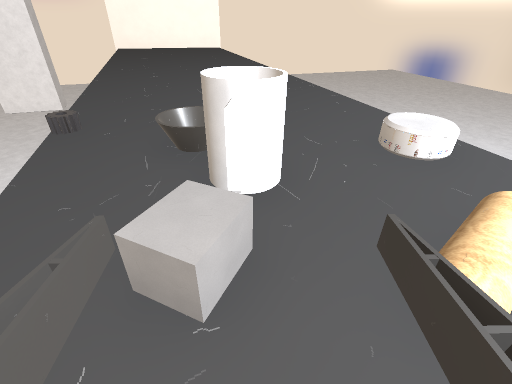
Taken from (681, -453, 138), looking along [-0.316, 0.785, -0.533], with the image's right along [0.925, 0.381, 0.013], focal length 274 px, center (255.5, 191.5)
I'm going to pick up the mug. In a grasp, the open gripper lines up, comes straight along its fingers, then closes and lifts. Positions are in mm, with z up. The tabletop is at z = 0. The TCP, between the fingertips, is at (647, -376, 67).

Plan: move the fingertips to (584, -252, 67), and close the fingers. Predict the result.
It's held firmly, and lifts cleanly.
